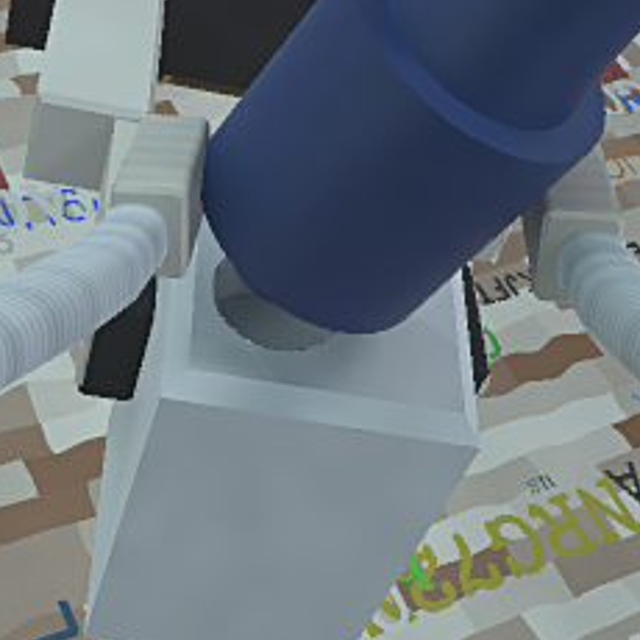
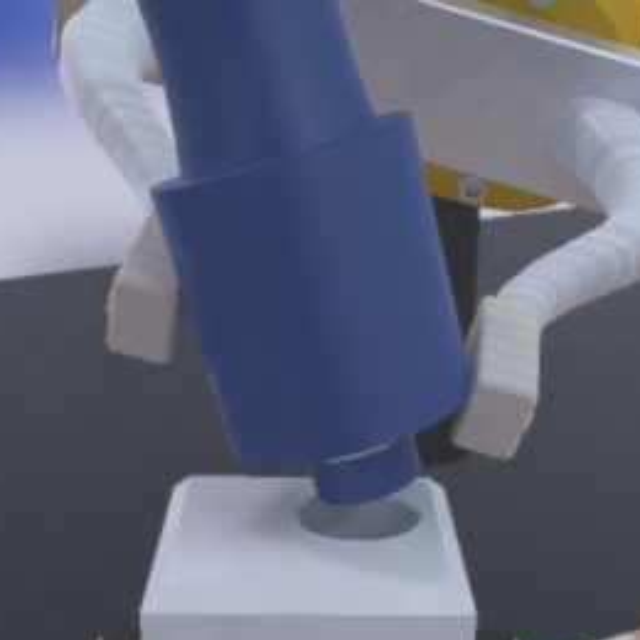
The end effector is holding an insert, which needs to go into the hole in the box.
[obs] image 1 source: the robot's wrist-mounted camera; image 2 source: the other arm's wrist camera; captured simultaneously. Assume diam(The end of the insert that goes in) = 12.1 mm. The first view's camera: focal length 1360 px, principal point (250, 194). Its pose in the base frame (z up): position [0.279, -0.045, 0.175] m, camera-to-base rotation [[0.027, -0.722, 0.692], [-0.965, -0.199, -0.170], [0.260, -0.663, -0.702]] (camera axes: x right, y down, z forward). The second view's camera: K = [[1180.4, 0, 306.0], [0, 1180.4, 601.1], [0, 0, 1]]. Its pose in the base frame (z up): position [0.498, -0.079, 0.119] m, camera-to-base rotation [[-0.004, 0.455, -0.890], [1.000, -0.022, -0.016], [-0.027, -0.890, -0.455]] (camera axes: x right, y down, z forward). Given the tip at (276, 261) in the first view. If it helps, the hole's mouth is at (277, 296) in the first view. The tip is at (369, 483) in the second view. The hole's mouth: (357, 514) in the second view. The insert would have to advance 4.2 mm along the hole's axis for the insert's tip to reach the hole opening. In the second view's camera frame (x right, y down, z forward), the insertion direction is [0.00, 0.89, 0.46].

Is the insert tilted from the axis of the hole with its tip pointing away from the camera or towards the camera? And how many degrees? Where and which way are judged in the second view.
2° towards
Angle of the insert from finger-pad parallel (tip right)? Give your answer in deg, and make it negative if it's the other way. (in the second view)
30
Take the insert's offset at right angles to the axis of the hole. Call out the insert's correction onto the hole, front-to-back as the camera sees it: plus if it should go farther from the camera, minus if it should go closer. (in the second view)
+1.0 mm
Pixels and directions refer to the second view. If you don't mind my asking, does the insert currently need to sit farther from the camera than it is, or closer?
farther
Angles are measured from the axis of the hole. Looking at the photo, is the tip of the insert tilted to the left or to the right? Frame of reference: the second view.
To the right.
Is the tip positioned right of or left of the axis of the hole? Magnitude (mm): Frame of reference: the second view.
1.2 mm right
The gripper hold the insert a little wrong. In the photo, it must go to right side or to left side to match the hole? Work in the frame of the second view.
Left side
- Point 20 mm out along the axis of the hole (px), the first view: (327, 167)
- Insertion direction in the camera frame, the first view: [-0.23, 0.67, 0.70]
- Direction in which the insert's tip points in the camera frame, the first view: [-0.49, 0.57, 0.66]
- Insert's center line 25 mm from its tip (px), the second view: (309, 263)
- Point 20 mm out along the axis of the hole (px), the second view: (362, 342)
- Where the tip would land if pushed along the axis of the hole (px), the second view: (368, 518)
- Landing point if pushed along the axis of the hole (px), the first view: (266, 286)
